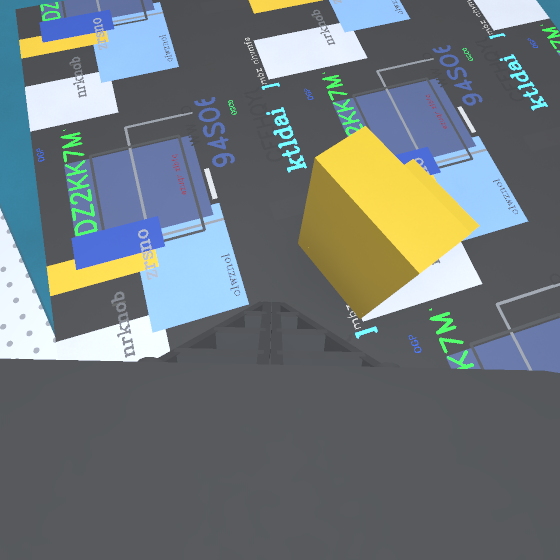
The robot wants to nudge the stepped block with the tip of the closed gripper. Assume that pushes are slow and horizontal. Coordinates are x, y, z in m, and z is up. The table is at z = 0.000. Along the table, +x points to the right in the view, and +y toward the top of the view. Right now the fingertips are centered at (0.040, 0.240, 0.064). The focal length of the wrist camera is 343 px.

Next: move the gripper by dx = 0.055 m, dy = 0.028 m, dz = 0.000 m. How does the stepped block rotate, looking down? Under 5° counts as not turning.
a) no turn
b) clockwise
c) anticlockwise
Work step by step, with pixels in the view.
The push goes from (271, 309) to (437, 227).
In the view, it goes mostly right.
The center of mass is at (374, 235). Projected to the push's height, it's at (405, 190).
The push's line passes below the center of mass.
Pushing right, below the center of mass, turns it counterclockwise.
Answer: c

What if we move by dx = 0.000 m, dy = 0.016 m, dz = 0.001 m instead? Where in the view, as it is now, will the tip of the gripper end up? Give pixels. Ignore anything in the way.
(271, 258)

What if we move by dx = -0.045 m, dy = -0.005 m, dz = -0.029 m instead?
(151, 339)

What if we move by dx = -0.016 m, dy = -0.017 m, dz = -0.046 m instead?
(231, 373)
